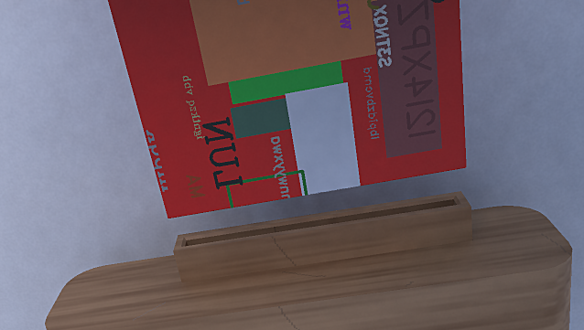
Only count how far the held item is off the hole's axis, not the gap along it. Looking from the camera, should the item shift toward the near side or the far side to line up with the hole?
Far side
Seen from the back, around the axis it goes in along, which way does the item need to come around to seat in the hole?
Clockwise
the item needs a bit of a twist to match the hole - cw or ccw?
cw
